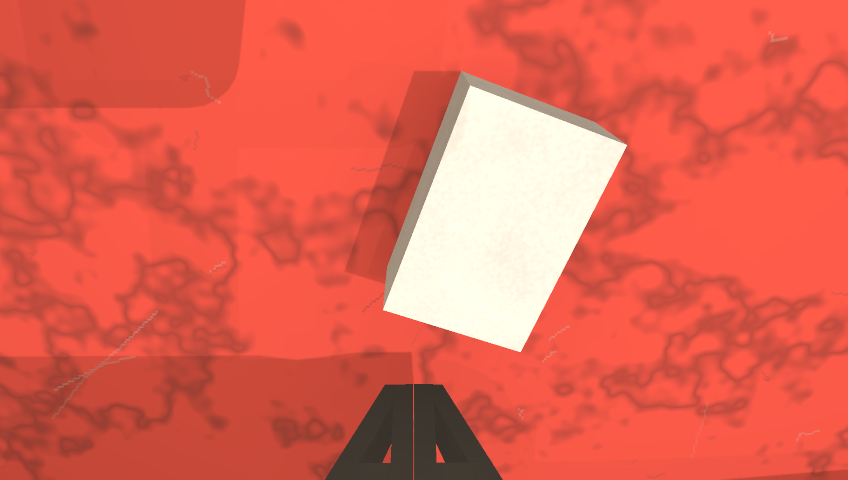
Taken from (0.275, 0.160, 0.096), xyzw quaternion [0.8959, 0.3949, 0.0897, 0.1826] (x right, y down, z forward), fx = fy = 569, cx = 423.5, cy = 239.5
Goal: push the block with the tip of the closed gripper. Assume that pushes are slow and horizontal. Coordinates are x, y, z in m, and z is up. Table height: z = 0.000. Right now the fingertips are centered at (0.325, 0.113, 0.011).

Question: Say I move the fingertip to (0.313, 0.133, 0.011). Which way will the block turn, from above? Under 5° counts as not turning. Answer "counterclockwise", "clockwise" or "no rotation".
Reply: no rotation
